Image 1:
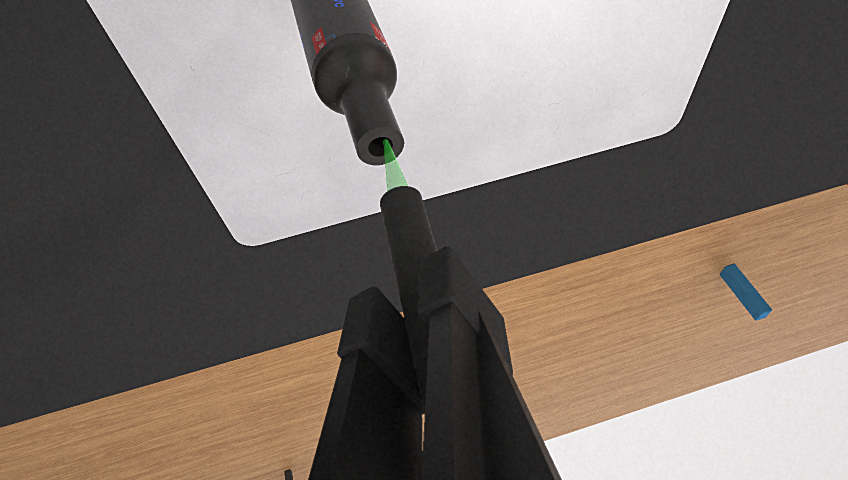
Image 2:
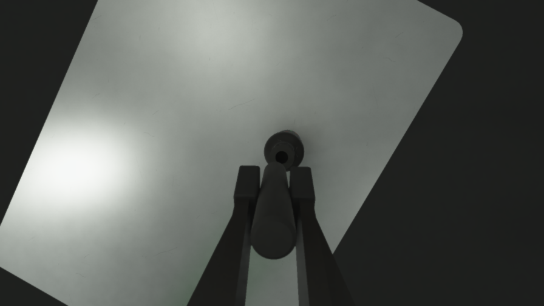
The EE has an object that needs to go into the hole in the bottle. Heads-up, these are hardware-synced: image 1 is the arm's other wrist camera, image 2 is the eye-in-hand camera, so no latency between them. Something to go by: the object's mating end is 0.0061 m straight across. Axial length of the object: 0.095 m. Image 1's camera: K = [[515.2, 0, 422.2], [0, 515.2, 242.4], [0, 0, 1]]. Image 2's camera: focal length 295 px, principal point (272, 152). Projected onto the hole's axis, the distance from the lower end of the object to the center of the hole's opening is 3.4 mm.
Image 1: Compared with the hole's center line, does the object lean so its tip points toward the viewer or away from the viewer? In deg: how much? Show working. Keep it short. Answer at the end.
If it were straight, the object would be seen about 42° from end-on
It's seen about 41° from end-on
Its tail end leans 42 - 41 = 1° toward the viewer, so its tip points away from the viewer
=> away, 1°
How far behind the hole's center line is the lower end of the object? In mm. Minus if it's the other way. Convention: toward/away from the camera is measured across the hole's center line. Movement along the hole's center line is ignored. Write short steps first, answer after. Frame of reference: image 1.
Tip at (385, 141), hole at (380, 146)
Gap along the axis ≈ 3.4 mm
Pushed straight in, it lands at (382, 133)
Its miss has a component of 12.2 px toward the viewer
Scale that way ≈ 2.78 px/mm
Offset = 12.2 / 2.78 = 4.4 mm
=> -4.4
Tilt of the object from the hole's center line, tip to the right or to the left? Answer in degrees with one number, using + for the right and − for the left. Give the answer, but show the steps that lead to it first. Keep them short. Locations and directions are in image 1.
Tip at (385, 141)
30 mm back along its center line: (407, 225)
If it were straight, that would be at (416, 223)
The difference has a component of 9.5 px to the left
At about 4.31 px/mm, that's 9.5 / 4.31 = 2.2 mm
Its tail end leans asin(2.2 / 30) = 4° that way, so its tip points to the right
=> 4
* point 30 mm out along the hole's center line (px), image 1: (409, 226)
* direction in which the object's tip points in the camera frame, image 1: [-0.21, -0.77, 0.60]
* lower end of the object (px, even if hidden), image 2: (275, 164)
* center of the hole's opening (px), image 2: (281, 157)
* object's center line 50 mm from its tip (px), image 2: (274, 187)
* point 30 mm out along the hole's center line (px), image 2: (278, 164)
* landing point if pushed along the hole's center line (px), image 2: (275, 163)
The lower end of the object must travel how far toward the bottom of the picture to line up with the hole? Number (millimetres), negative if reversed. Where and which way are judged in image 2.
-3.4
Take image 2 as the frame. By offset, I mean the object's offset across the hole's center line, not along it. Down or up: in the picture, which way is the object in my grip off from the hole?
down
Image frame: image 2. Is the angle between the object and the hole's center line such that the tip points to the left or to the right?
left
